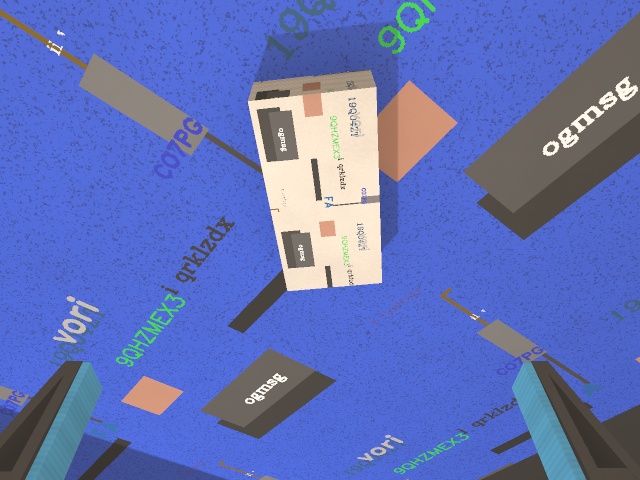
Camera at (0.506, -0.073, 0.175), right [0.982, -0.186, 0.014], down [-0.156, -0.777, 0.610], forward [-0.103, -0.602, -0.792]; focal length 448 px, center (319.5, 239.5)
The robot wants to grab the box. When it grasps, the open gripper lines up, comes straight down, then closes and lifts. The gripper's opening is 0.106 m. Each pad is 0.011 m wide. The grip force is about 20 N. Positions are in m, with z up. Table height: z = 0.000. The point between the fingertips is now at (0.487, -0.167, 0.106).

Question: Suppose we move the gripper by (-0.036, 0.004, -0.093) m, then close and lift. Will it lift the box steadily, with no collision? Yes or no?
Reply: No

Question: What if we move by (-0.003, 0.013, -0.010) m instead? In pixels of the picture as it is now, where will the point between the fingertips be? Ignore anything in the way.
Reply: (288, 311)

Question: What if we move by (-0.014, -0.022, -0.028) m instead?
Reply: (280, 346)

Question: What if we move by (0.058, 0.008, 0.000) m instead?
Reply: (549, 323)

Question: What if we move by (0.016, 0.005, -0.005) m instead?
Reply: (367, 338)

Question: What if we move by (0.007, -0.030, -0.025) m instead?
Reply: (347, 362)

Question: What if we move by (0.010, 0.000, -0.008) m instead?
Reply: (344, 344)

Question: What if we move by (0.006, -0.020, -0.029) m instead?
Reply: (338, 335)

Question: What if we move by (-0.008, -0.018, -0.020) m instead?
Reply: (295, 358)
